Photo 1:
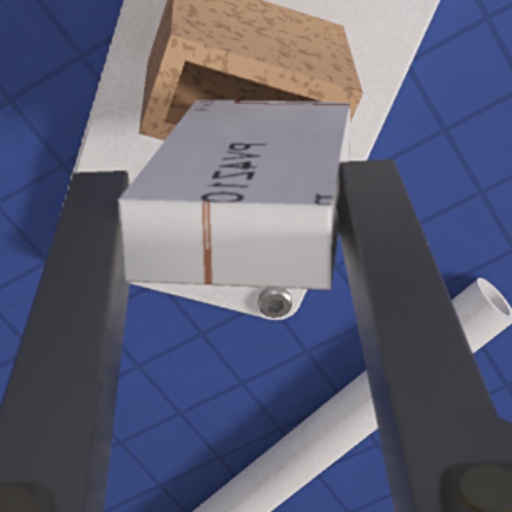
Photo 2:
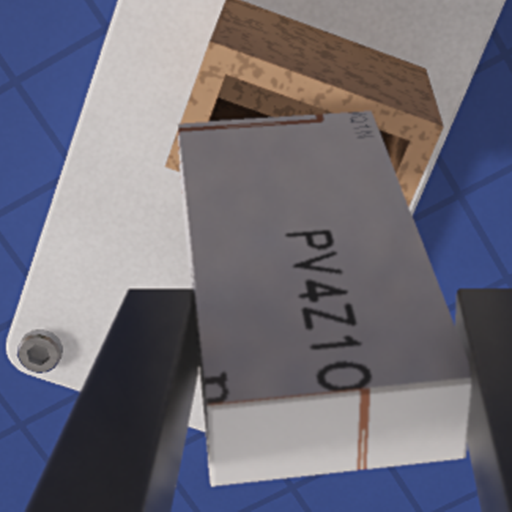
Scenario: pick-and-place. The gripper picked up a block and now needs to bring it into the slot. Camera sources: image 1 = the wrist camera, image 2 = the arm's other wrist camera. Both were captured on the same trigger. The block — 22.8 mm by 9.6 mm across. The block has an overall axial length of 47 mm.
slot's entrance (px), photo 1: (250, 113)
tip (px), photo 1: (273, 131)
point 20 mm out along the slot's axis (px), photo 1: (255, 180)
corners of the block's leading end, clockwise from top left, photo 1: (196, 99), (350, 101), (349, 164), (198, 160)
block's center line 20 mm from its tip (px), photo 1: (255, 171)
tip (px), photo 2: (275, 150)
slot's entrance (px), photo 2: (303, 146)
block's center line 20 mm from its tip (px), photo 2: (298, 249)
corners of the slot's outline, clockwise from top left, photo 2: (225, 74), (410, 140), (378, 217), (196, 153)
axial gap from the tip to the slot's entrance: 4 mm
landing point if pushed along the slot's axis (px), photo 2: (276, 139)
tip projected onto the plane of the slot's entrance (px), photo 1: (271, 118)
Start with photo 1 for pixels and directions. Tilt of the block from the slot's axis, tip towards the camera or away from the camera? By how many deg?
13° away
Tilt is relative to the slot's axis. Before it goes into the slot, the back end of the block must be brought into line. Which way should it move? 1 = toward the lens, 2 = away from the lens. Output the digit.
2
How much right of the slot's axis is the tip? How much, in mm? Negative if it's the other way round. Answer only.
3
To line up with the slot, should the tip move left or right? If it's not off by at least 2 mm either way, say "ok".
left
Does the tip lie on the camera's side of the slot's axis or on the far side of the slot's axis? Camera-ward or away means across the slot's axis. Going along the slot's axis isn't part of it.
far side
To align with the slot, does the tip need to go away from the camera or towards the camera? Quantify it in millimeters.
1 mm towards
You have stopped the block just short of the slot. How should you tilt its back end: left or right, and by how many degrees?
Right, 8°
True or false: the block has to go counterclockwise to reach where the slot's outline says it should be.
False.
